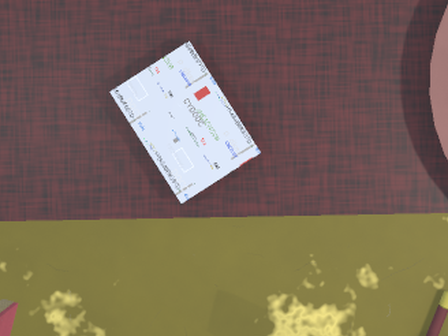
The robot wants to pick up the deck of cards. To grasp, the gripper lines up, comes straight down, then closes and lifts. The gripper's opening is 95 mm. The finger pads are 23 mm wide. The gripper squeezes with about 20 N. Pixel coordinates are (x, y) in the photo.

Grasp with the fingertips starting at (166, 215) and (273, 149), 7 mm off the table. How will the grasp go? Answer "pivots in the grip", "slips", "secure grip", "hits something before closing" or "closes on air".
secure grip
